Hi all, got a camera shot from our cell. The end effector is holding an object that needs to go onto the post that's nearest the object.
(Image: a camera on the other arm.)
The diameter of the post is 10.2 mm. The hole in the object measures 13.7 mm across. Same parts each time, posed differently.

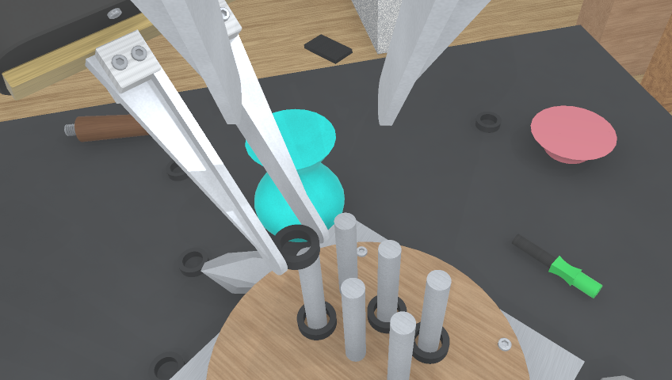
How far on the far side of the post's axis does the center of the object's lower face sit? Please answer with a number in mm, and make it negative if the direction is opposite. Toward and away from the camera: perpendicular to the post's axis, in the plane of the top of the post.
1.2

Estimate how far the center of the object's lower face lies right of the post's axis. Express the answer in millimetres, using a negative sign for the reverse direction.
-4.3

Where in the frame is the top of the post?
[307, 256]

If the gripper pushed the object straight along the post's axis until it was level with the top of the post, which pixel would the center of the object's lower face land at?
[297, 256]

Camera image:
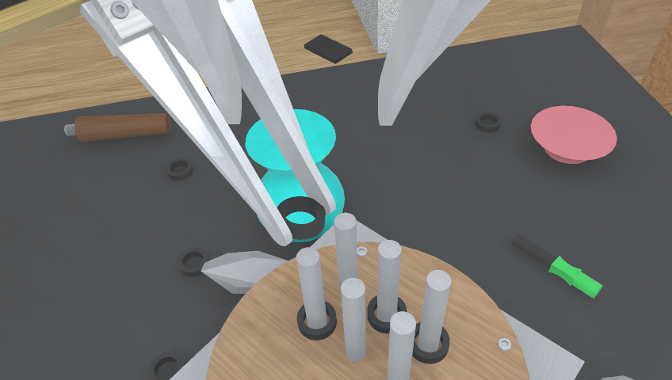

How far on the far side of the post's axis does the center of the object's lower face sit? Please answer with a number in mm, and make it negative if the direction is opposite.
3.0

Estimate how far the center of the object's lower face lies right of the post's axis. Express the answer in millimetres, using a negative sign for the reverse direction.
-1.0

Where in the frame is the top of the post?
[307, 256]

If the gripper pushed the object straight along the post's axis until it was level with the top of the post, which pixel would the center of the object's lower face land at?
[304, 251]

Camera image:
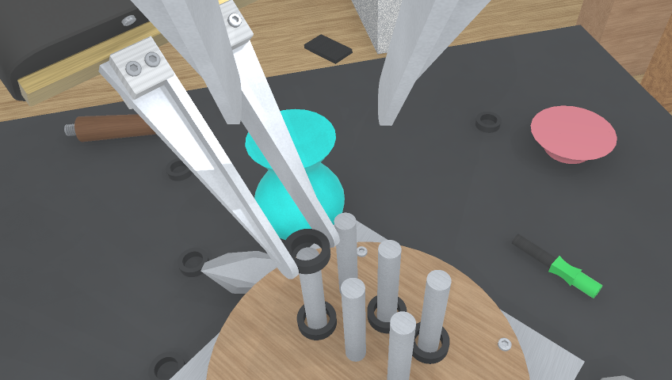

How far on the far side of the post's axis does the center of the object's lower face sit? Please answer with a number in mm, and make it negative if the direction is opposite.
0.0

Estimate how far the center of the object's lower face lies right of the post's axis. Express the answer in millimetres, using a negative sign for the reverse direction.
0.0

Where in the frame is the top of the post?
[307, 256]

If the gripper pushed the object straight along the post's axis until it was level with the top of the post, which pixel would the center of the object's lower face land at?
[307, 256]

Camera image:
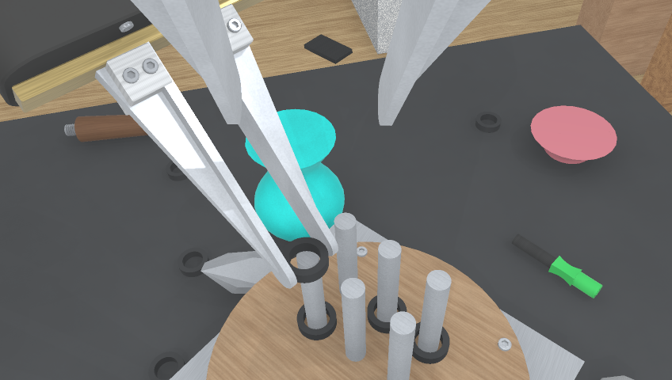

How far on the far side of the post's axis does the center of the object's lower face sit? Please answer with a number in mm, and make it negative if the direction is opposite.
-3.8

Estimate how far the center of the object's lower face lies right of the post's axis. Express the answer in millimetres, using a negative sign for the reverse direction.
-1.4

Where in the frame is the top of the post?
[307, 256]

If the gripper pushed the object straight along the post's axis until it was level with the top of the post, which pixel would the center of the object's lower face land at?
[305, 264]
